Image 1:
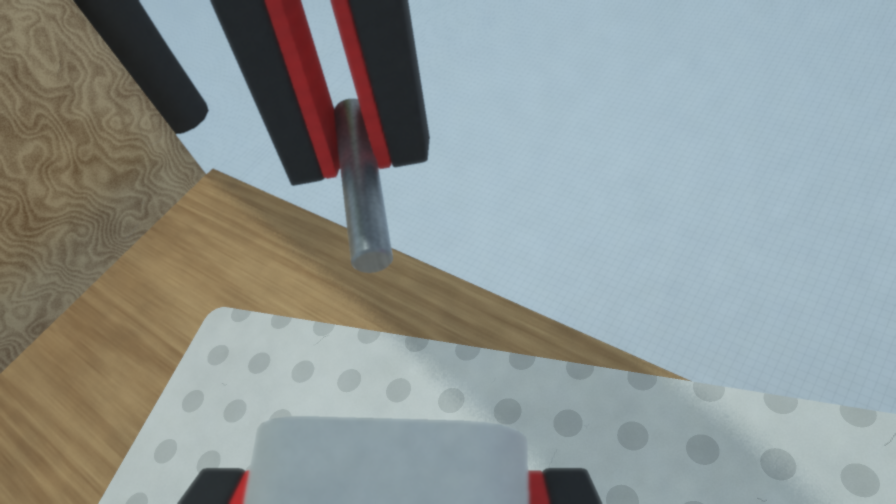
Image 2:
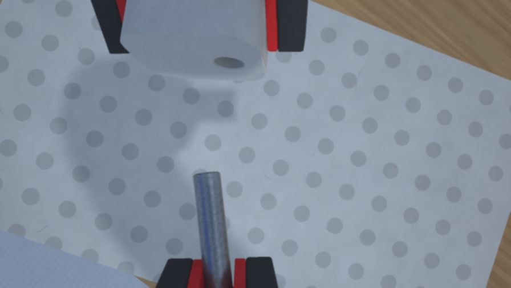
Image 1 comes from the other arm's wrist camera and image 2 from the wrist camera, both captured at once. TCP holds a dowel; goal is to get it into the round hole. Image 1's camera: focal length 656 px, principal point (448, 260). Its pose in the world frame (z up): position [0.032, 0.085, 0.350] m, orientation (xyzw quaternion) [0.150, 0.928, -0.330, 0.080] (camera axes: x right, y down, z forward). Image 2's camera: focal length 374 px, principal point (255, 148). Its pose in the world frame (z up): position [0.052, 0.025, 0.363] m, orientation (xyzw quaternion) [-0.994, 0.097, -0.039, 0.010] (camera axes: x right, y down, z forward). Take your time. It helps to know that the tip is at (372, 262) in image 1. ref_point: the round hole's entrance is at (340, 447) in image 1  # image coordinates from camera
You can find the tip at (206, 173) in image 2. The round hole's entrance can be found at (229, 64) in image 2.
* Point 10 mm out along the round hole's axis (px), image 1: (349, 372)
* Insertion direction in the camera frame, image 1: [-0.04, 0.87, -0.49]
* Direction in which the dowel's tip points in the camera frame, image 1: [0.18, 0.82, -0.55]
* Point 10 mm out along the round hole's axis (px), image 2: (224, 105)
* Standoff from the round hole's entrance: 26.0 mm
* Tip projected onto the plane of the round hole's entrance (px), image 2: (220, 61)
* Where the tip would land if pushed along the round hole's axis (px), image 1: (352, 445)
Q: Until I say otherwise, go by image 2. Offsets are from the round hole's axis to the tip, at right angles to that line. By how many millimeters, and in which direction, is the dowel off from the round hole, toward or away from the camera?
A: 1.0 mm toward the camera
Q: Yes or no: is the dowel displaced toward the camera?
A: Yes
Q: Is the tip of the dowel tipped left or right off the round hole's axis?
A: Left
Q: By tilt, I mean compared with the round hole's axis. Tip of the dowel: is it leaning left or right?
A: Left.
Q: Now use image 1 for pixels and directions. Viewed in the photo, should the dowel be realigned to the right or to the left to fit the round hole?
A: Left
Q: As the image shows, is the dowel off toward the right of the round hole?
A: Yes
